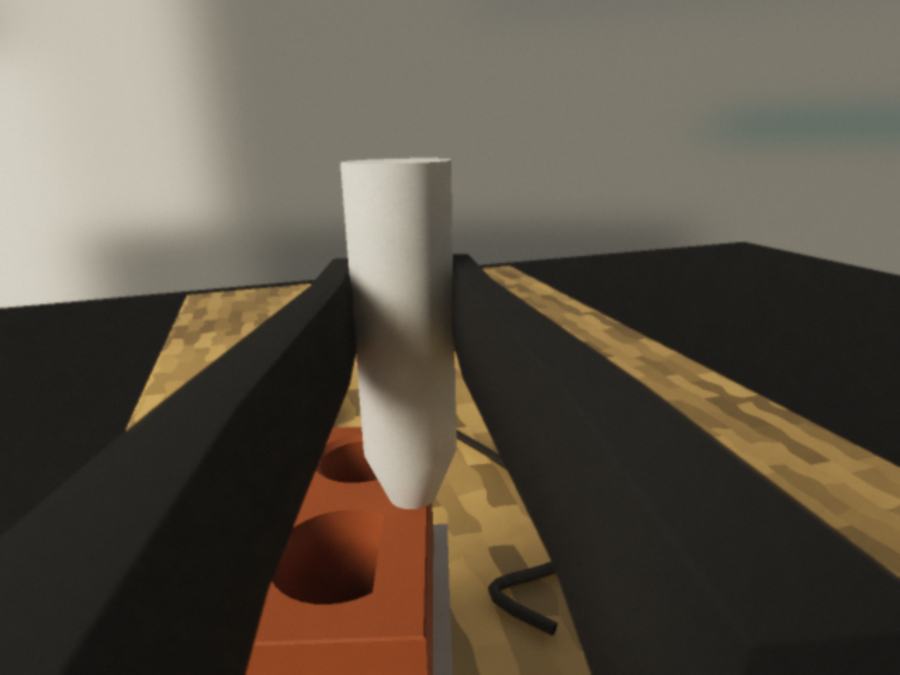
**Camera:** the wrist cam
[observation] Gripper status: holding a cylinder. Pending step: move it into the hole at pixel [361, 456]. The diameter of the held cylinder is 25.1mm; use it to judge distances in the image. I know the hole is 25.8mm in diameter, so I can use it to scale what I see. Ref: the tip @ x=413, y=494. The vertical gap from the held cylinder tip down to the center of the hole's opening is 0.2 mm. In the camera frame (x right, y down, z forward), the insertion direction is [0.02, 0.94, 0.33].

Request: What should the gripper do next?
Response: Move the cylinder 0.0145 m to the left and 0.0235 m away from the viewer. Then slide it straight in.
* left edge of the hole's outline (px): x=319, y=460
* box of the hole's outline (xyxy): [319, 436, 401, 479]
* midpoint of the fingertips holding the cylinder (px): x=403, y=299
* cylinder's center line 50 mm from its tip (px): x=404, y=325
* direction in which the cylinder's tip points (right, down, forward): [0.02, 0.94, 0.33]
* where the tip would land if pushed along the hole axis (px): x=413, y=495
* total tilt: 0.1°
